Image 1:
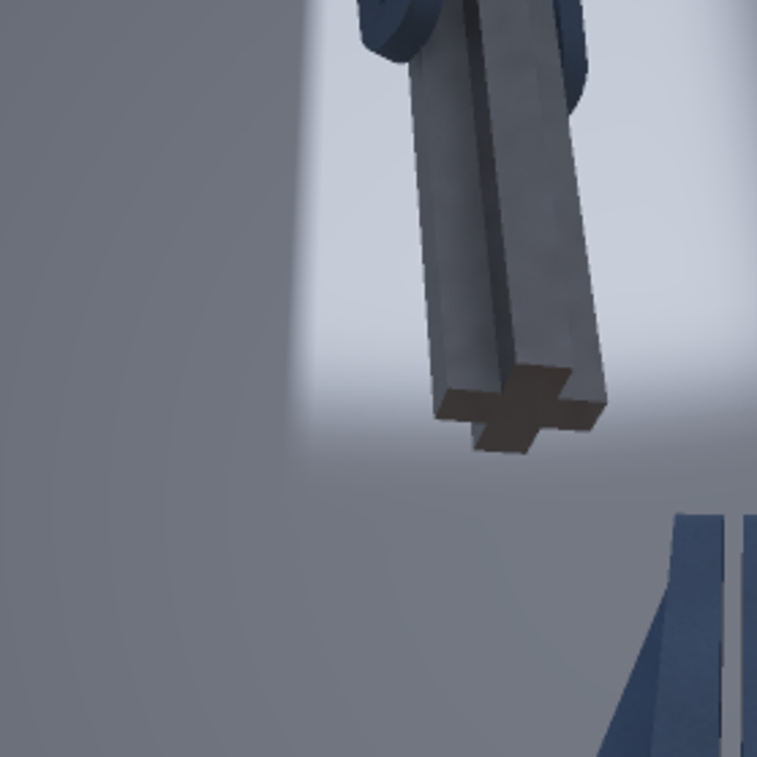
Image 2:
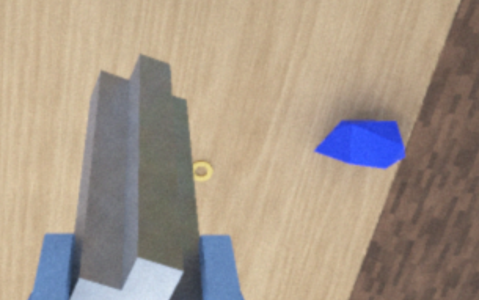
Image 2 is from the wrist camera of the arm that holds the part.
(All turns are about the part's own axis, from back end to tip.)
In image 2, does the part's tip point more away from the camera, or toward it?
away
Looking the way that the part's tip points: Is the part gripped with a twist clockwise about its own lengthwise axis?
yes
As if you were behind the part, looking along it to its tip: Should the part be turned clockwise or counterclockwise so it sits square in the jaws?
counterclockwise
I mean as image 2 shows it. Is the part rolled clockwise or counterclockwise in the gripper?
clockwise
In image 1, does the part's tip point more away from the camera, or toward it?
toward
